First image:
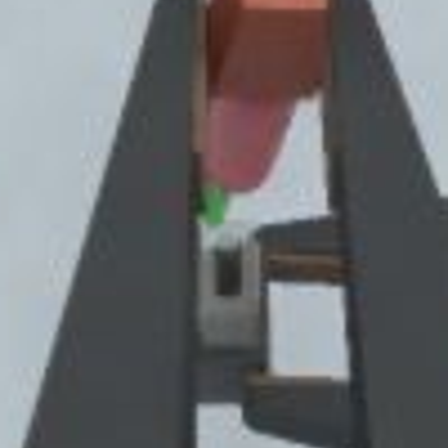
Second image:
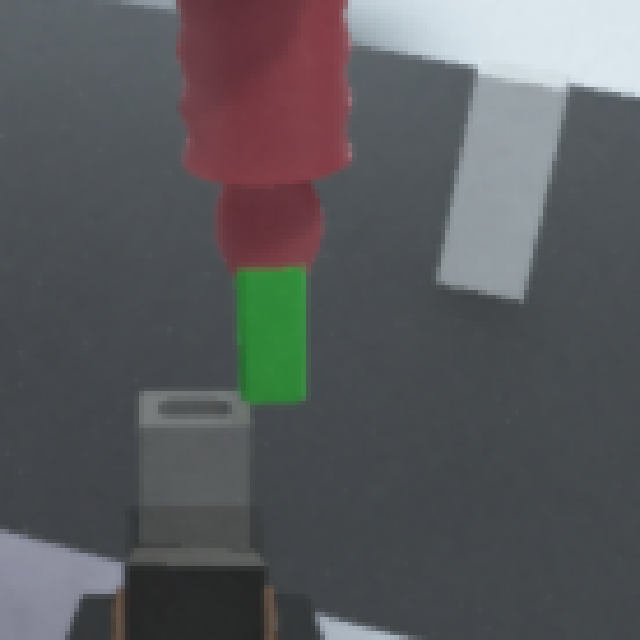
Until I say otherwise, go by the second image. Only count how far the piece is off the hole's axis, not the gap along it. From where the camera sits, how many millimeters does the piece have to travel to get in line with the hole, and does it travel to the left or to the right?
7.7 mm, to the left
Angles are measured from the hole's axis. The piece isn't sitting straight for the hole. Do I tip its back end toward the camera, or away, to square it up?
Away
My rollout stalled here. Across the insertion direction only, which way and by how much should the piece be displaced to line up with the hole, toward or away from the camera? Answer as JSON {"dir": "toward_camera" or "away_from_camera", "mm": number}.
{"dir": "toward_camera", "mm": 2.1}
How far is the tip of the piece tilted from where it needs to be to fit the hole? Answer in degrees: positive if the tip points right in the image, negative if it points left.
+2°
